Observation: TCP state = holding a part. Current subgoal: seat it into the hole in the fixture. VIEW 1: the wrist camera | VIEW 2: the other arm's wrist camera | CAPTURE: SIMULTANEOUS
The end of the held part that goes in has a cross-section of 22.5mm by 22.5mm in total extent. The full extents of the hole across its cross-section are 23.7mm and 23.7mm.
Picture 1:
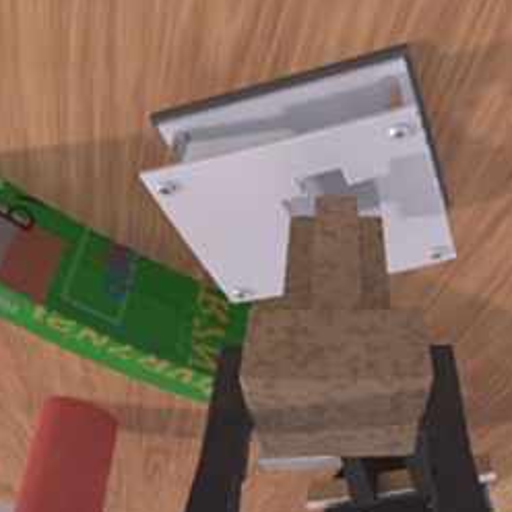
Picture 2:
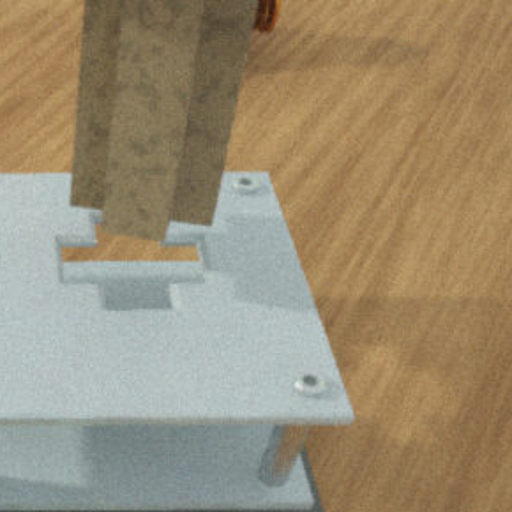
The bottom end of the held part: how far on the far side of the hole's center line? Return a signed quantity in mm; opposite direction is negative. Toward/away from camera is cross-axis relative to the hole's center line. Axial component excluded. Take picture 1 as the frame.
-1.9
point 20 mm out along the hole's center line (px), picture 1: [336, 265]
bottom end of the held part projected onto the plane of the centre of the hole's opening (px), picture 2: [136, 251]

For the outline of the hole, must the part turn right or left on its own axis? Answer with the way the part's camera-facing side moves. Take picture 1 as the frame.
left
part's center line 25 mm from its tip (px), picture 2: [166, 43]

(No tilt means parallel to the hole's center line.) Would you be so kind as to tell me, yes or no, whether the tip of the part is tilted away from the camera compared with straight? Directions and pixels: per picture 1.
Yes

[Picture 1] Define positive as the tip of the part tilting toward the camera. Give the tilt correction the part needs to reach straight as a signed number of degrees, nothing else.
5.6
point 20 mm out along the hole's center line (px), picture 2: [149, 154]
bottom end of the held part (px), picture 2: [144, 200]
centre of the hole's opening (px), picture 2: [133, 258]

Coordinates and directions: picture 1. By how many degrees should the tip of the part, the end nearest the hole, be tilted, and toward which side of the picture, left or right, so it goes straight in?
1.6° to the left

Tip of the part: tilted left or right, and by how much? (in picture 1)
Right by 1.6°
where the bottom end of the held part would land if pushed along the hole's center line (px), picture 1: [335, 201]
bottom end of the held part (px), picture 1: [336, 230]

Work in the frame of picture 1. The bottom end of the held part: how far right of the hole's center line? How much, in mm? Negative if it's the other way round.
0.2
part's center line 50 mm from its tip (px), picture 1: [336, 406]
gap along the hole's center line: 10.3 mm
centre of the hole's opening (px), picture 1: [334, 206]

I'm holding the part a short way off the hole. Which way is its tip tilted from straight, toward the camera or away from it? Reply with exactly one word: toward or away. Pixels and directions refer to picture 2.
toward

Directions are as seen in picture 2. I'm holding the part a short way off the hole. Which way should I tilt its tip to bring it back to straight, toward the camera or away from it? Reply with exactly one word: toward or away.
away
